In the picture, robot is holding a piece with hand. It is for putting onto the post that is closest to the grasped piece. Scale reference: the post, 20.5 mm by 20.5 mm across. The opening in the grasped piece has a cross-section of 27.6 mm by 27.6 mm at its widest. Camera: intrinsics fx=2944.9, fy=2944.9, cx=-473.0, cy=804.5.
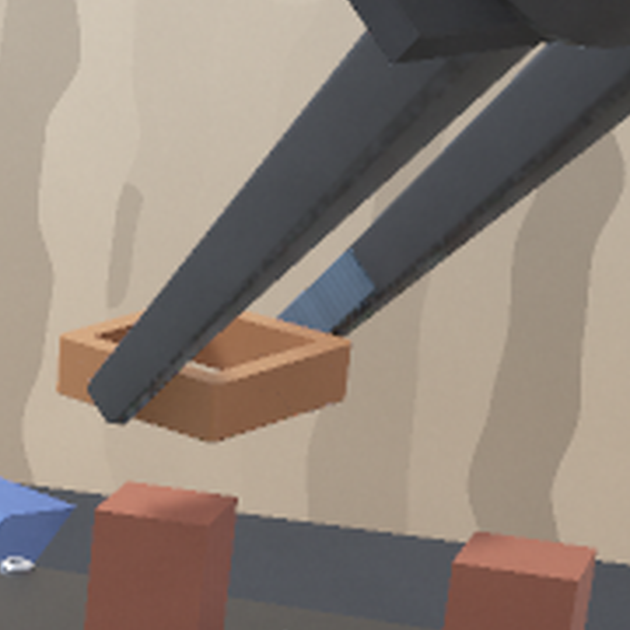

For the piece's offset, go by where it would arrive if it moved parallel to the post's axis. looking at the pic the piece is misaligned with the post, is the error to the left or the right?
to the right
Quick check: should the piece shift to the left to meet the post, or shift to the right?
It should shift to the left.
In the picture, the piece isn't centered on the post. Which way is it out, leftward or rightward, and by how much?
Rightward, 3.8 mm
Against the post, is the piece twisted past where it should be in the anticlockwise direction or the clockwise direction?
clockwise
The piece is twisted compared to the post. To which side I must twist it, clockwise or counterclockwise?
Counterclockwise
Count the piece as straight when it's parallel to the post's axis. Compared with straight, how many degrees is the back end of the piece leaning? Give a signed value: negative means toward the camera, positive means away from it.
-4°
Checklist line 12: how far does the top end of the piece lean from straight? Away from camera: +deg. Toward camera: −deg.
-4°
